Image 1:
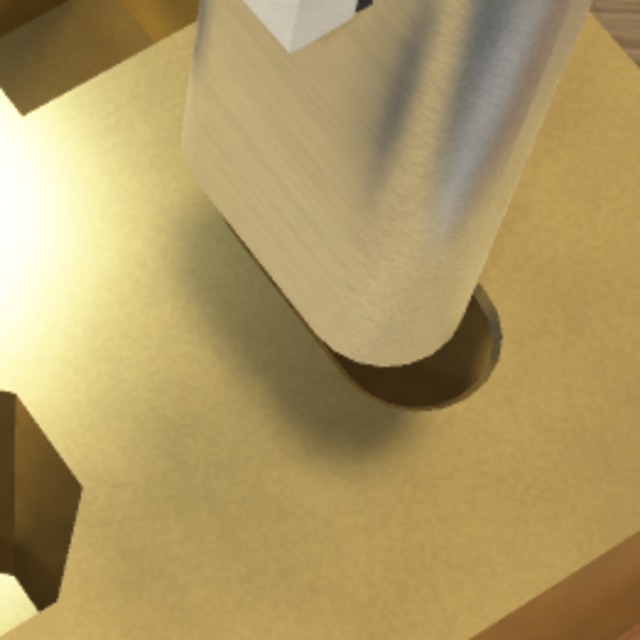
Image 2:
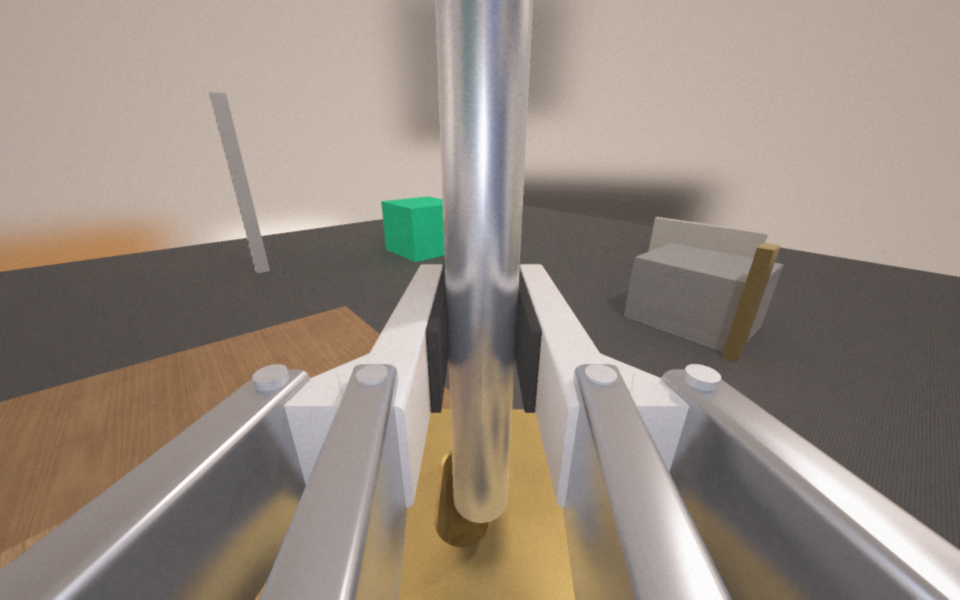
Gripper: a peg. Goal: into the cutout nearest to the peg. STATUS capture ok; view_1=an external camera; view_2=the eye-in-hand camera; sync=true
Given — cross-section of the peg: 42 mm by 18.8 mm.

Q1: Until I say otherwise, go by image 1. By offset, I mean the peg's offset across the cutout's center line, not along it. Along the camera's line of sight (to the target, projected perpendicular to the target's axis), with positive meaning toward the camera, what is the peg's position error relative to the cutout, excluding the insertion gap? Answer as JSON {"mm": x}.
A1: {"mm": 3.7}

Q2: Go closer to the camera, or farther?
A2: Farther.

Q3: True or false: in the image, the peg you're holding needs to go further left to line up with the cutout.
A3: False
